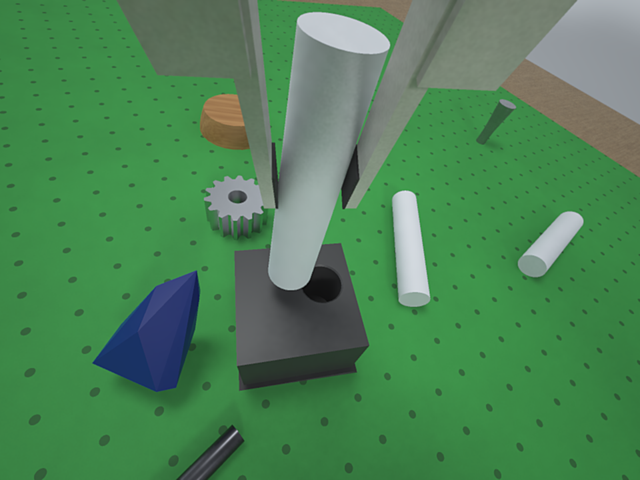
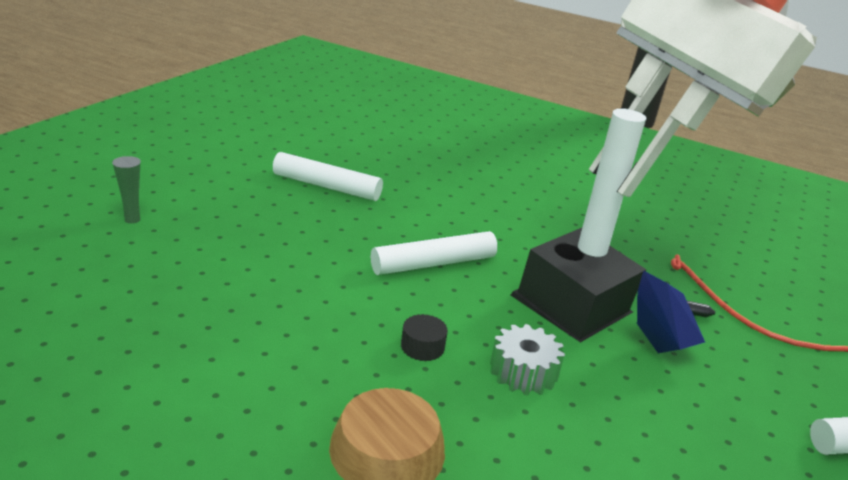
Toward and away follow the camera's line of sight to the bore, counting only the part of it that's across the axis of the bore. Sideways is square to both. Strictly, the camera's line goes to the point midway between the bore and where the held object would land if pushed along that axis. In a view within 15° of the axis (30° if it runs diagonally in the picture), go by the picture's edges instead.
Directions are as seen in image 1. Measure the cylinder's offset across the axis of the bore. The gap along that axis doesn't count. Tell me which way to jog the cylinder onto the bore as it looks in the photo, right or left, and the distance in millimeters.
Right, 18.0 millimeters
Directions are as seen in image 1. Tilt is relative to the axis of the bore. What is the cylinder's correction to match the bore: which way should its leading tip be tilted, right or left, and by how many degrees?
Right, 4 degrees
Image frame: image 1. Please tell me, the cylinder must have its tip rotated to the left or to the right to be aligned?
To the right.
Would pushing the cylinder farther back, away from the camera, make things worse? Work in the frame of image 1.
No
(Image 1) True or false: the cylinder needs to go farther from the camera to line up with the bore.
True
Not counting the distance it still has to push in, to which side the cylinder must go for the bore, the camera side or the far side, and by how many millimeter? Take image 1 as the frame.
To the far side, 4.8 mm.
